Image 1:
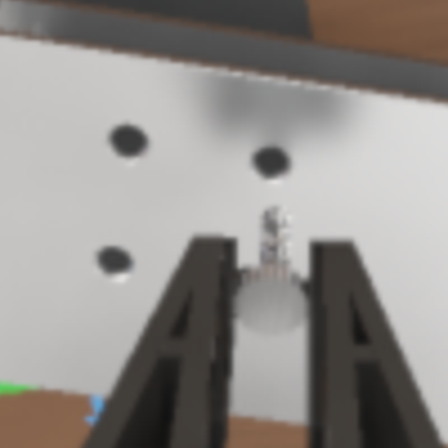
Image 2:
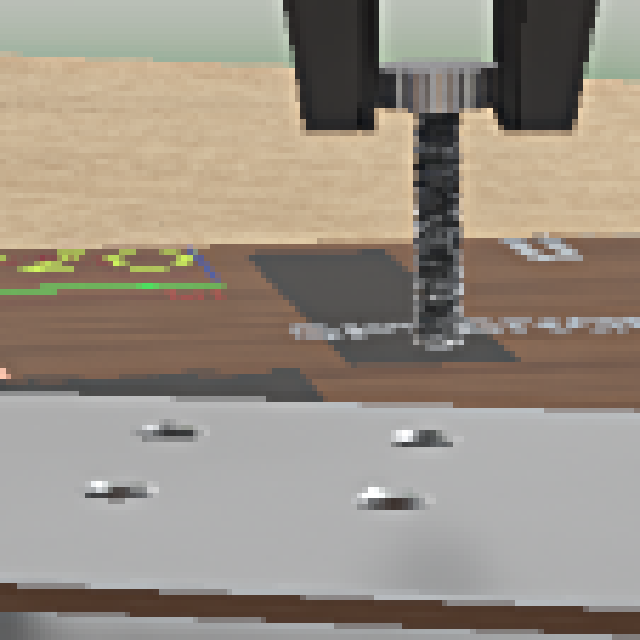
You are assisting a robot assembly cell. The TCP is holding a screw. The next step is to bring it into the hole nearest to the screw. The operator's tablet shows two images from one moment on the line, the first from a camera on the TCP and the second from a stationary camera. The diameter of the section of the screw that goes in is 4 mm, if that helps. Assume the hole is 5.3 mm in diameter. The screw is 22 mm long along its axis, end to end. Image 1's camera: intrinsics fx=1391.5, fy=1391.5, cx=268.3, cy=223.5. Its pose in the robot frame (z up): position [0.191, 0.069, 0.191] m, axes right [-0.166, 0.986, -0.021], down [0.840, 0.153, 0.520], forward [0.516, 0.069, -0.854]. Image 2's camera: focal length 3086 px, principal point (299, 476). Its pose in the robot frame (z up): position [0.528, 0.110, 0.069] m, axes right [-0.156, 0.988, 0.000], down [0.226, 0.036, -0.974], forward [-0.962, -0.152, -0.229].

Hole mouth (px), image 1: (270, 165)
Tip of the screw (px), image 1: (276, 217)
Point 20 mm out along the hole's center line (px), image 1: (268, 238)
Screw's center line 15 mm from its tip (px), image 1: (272, 277)
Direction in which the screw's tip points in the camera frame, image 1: [0.04, -0.53, 0.85]
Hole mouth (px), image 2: (423, 439)
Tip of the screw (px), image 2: (438, 342)
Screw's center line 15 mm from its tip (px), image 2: (437, 152)
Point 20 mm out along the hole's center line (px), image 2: (425, 192)
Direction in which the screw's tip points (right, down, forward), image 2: [0.02, 0.97, 0.24]
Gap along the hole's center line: 8.6 mm
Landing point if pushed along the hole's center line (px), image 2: (437, 449)
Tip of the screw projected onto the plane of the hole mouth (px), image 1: (277, 187)
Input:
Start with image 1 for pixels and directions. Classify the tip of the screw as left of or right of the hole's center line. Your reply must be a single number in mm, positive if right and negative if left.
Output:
1.1
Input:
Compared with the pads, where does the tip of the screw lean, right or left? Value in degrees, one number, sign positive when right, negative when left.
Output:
1
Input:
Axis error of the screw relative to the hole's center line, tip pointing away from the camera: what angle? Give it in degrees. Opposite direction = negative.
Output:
-1
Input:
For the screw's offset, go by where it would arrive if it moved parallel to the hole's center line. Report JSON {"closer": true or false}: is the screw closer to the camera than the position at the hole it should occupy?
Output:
{"closer": false}
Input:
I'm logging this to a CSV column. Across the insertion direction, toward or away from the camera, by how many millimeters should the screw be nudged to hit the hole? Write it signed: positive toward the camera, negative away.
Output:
3.6
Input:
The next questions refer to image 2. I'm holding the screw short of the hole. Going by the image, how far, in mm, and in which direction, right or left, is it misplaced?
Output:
1.1 mm, right
